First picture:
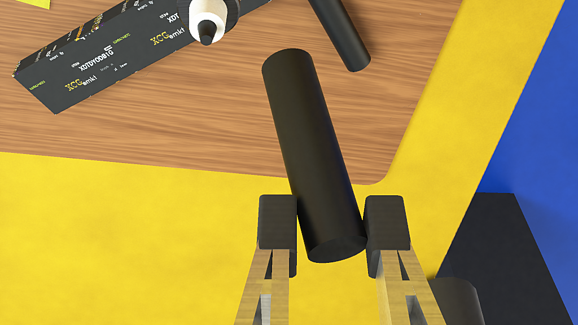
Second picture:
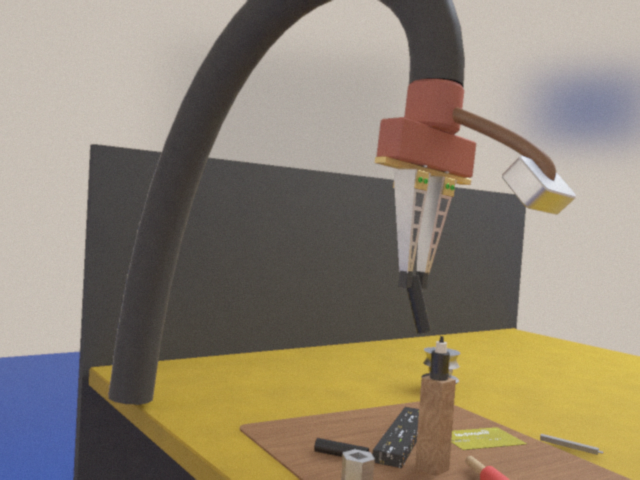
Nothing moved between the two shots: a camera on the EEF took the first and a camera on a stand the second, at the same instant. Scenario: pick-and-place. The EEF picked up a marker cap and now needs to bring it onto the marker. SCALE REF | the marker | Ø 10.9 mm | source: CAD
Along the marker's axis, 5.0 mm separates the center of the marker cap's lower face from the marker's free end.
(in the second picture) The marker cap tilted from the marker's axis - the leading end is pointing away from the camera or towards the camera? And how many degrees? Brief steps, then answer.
If it were straight, the marker cap would be seen about 80° from end-on
It's seen about 82° from end-on
Its rear end leans 82 - 80 = 2° away from the camera, so its leading end points towards the camera
Answer: 2 degrees towards
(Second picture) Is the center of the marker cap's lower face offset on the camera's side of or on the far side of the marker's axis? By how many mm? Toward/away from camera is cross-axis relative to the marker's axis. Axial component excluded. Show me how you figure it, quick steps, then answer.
The second picture: leading end at (424, 331), marker at (441, 336)
The first picture: leading end at (286, 65), marker at (206, 40)
Let g be the gap along the axis, d the offset away from the second picture's camera, and s the offset to the right in the second picture
s ≈ -17.3 mm
In the second picture it looks 2.4 mm out along the axis: 0.98 g + 0.18 d = 2.4
In the first picture it looks 22.1 mm across the axis (right is positive): -0.69 d - 0.72 s = 22.1
Solving: g = 5.0 mm, d = -14.0 mm
Answer: 14.0 mm to the camera's side
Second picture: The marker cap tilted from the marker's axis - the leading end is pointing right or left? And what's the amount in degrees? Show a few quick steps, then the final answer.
Leading end at (424, 331)
50 mm back along its center line: (412, 281)
If it were straight, that would be at (427, 280)
The difference has a component of 15.3 px left
At about 1.05 px/mm, that's 15.3 / 1.05 = 14.6 mm
Its rear end leans asin(14.6 / 50) = 17° that way, so its leading end points right
Answer: 17 degrees right
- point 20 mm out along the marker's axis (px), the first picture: (202, 85)
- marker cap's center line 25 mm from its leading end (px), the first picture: (308, 141)
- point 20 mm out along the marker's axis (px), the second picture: (443, 316)
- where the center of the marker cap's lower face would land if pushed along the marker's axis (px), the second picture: (423, 336)
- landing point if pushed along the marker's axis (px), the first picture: (285, 55)
